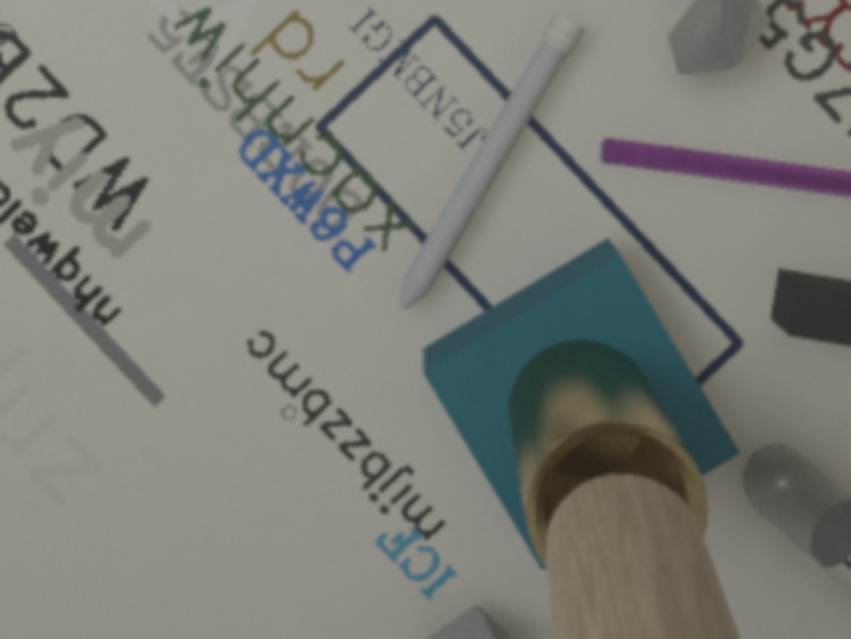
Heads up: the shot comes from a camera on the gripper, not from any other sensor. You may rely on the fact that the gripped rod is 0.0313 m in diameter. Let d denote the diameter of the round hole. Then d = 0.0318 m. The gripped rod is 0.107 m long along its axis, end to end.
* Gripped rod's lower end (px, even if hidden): x=623, y=546
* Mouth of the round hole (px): x=617, y=511
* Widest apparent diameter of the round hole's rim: 147 px
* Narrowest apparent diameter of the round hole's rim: 145 px
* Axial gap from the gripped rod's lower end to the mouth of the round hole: 15.6 mm
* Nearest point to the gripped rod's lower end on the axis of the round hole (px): x=632, y=551
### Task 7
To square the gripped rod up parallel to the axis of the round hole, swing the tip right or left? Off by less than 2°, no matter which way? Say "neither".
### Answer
Left
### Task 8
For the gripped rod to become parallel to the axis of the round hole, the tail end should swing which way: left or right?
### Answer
Right
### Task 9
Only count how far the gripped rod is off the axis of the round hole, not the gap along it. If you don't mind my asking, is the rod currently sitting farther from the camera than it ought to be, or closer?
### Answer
closer
